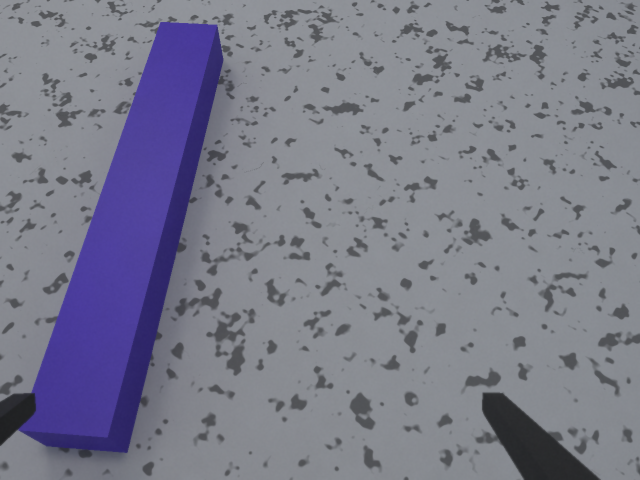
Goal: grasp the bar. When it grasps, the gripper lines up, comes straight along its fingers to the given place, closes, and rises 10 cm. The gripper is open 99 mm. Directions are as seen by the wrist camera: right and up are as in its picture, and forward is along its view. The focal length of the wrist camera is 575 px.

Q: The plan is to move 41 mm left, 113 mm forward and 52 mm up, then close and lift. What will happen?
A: It's held firmly, and lifts cleanly.

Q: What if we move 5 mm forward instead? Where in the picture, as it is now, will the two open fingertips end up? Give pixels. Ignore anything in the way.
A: (46, 395) and (475, 394)

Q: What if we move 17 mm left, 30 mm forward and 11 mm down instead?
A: (28, 411) and (389, 411)
